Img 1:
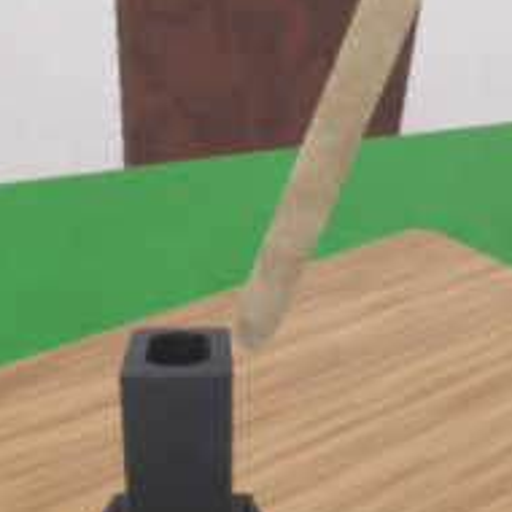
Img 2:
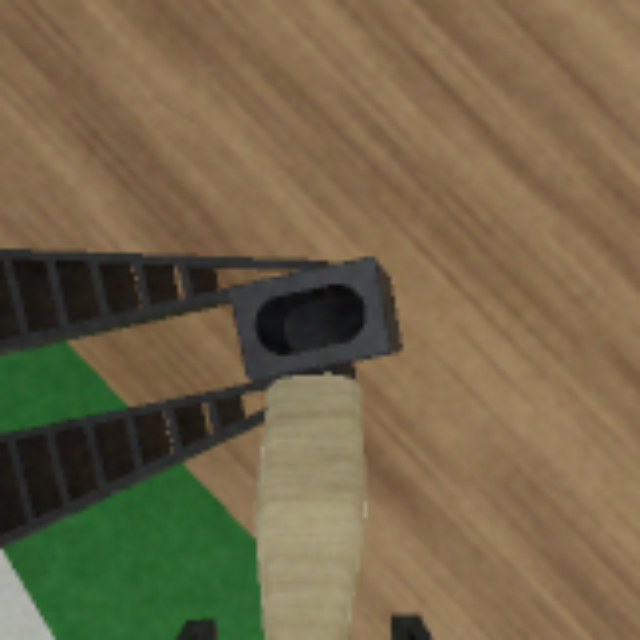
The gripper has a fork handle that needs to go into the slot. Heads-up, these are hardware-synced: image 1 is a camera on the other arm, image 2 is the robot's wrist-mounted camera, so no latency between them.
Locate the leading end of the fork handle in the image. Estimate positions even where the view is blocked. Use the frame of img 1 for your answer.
(249, 342)

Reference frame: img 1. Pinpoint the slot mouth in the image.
(178, 348)

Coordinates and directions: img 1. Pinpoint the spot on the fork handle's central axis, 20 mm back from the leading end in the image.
(309, 198)

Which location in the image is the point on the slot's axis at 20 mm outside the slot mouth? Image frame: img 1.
(175, 196)

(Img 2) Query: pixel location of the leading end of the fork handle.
(314, 385)

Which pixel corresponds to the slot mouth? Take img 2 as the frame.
(310, 320)

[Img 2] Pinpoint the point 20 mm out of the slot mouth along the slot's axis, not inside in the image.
(294, 317)

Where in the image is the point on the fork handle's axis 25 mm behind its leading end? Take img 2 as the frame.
(312, 455)

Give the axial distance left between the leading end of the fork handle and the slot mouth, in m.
0.0010

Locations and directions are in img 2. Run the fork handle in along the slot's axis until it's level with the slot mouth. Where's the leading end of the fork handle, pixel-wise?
(315, 385)

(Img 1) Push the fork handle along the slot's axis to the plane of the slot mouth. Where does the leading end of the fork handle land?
(249, 349)

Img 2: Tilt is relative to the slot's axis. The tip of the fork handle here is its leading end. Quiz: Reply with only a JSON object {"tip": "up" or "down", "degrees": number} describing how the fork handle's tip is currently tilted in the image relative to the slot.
{"tip": "up", "degrees": 21.0}

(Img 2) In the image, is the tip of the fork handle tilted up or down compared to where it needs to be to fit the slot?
up

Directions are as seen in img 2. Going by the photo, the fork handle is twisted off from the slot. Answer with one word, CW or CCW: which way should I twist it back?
CCW

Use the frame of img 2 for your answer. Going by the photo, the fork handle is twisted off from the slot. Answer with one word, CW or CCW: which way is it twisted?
CW

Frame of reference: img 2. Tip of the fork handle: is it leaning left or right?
Left.

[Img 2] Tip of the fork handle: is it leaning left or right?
Left.

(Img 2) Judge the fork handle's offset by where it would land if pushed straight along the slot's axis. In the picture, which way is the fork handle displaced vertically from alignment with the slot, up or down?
Down

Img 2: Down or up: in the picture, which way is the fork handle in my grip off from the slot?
down

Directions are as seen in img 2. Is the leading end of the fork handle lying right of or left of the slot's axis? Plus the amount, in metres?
0.0009 m right

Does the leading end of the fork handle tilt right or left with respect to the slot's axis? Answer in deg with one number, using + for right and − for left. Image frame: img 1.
-21.6

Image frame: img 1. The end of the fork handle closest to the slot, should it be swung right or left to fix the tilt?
It should be swung right.
